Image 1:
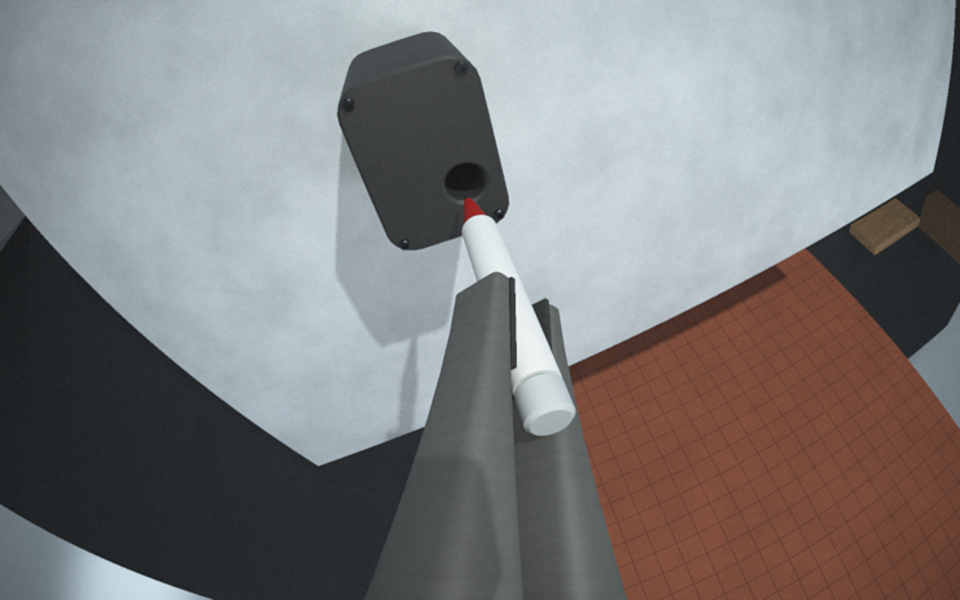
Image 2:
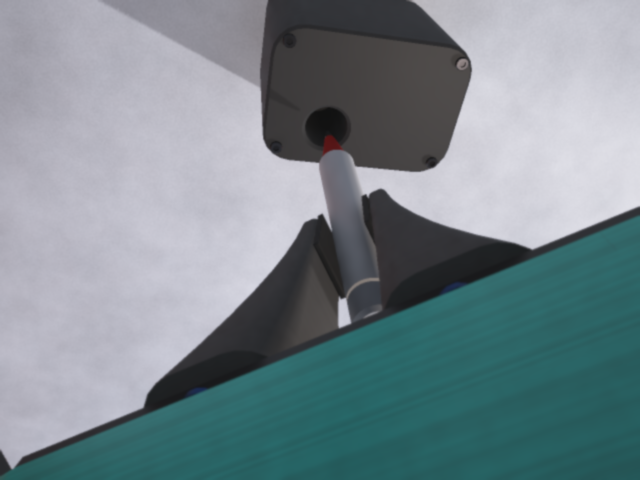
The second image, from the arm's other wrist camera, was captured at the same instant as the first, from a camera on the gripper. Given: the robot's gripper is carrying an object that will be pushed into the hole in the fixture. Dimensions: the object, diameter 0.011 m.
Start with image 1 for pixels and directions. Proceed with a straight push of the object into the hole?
Yes. It's lined up and straight, so push it straight in.
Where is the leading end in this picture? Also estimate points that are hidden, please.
x=465, y=193
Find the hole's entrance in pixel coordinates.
x=465, y=183
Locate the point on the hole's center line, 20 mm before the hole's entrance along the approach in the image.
x=476, y=210
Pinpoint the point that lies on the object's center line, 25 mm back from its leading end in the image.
x=479, y=231
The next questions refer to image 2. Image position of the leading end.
x=327, y=132
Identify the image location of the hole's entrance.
x=326, y=128
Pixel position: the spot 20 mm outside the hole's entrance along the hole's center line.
x=333, y=154
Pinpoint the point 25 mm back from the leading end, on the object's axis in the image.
x=336, y=166
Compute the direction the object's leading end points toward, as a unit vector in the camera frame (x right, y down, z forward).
[-0.10, -0.58, 0.80]
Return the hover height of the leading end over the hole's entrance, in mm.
6
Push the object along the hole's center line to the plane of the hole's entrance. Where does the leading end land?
x=325, y=124
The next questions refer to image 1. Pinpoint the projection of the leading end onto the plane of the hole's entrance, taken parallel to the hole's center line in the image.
x=462, y=186
